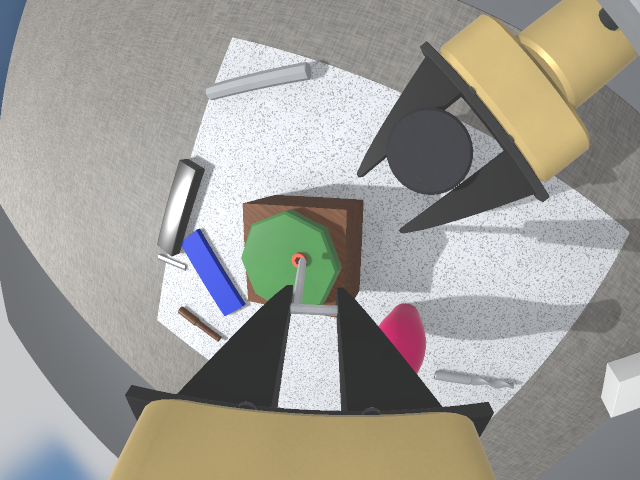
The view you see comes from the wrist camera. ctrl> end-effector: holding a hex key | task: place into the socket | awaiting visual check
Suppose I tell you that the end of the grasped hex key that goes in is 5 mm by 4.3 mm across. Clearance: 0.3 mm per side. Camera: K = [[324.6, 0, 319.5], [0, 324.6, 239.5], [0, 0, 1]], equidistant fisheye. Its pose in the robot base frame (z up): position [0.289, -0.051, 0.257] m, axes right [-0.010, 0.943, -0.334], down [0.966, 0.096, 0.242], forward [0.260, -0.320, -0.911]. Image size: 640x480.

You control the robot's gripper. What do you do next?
Tilt the hex key's rear end 19 deg left and 6 deg up in the image, pivoting on its tip. Twist it 3 deg counterclockwise, as seen from its rear end. Shift the hex key 5.6 mm left and 2.8 mm down in the image. Then slide it straight in.
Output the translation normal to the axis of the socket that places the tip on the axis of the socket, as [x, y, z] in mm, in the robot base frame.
[2.9, -5.6, 0.0]
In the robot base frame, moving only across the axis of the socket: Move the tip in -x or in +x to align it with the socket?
+x
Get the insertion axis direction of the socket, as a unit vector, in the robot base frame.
[0.00, 0.00, -1.00]
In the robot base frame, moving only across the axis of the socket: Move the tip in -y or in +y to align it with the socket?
-y
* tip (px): (302, 260)
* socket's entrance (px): (298, 261)
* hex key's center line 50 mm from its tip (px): (296, 301)
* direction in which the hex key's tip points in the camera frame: [0.01, -0.35, 0.94]
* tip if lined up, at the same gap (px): (294, 264)
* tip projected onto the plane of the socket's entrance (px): (306, 258)
